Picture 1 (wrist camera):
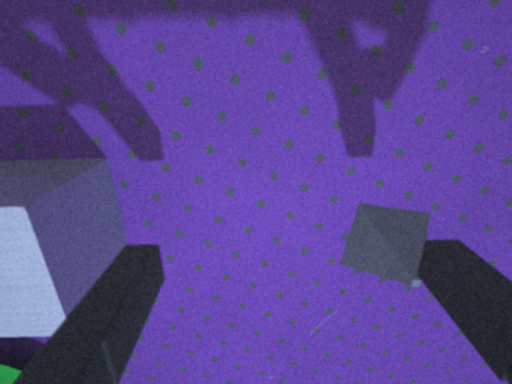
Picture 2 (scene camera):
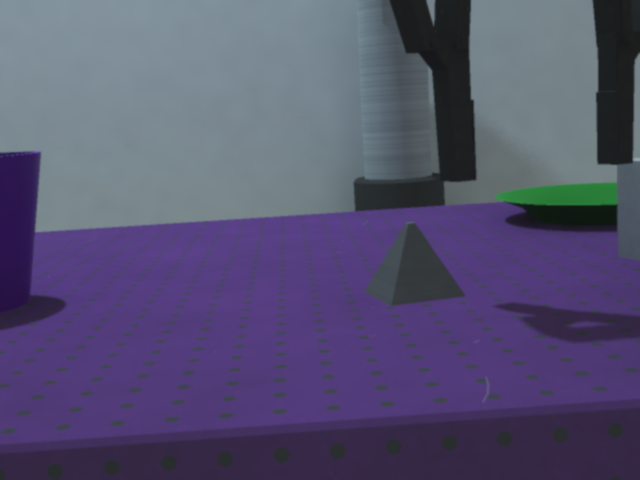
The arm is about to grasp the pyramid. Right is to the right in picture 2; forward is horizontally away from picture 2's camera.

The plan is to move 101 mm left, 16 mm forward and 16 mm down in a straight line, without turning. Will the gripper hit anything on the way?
No
